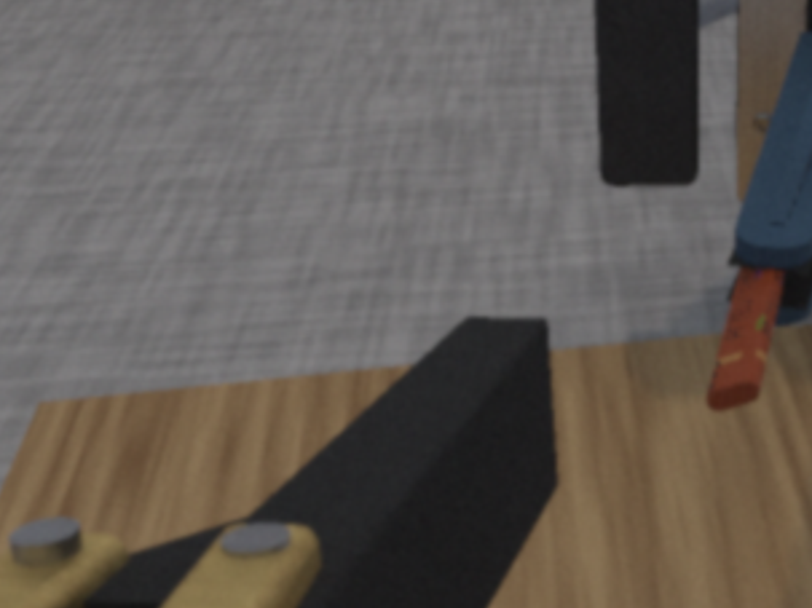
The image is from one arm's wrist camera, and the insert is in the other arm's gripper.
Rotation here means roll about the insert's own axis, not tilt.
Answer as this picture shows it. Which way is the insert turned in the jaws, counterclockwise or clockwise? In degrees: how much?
24° counterclockwise

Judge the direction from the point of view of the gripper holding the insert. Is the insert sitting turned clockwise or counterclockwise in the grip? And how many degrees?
24° clockwise
